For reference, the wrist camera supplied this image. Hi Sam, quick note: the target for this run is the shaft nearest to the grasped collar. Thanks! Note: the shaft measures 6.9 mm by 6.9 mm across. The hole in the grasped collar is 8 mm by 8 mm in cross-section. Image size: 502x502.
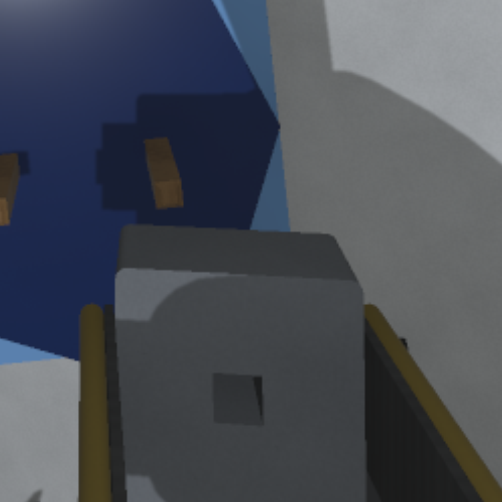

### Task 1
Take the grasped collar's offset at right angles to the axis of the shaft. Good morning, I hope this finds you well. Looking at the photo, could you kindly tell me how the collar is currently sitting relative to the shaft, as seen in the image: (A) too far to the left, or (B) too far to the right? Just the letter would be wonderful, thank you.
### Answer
B

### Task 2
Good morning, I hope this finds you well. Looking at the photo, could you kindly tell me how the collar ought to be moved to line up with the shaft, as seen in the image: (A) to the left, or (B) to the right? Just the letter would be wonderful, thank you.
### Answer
A

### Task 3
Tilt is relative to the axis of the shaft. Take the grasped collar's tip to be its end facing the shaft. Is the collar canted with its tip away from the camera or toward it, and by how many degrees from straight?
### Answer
Tip away from the camera, 3.6°

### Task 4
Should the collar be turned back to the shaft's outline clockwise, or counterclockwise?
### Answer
counterclockwise

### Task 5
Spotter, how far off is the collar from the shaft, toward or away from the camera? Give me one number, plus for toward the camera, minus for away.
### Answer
-6 mm

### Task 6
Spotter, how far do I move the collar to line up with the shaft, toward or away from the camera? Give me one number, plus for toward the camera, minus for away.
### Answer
+6 mm

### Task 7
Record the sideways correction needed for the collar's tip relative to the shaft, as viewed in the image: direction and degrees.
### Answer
Left, 5.0°
